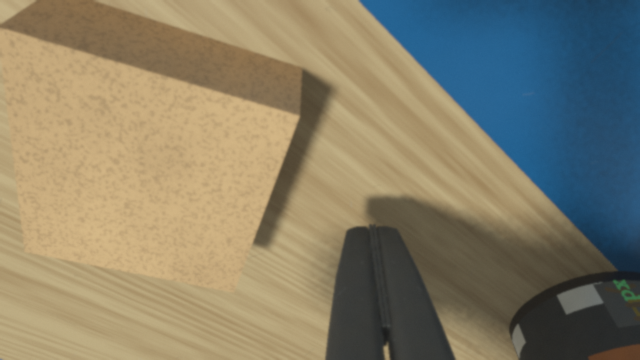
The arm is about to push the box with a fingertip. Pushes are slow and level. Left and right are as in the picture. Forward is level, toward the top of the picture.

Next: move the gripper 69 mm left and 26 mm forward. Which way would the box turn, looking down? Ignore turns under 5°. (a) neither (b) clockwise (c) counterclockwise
a

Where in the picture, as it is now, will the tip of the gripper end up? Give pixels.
(141, 176)

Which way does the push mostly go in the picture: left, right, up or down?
left
